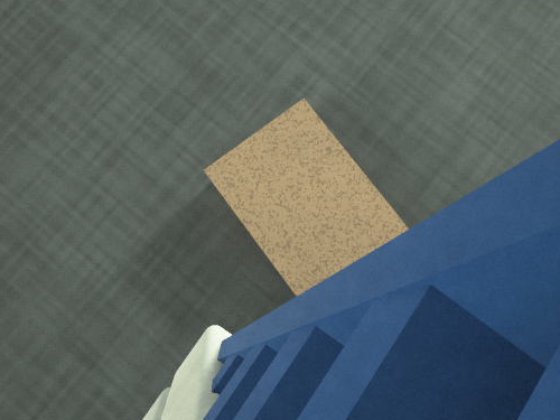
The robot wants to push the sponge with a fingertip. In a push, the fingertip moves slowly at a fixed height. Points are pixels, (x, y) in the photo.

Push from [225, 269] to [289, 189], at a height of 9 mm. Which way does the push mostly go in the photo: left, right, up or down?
up

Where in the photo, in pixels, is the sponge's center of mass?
[311, 212]

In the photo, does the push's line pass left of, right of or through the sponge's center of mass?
Left of it

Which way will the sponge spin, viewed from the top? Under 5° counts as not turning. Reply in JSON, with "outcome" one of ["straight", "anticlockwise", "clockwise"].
{"outcome": "clockwise"}
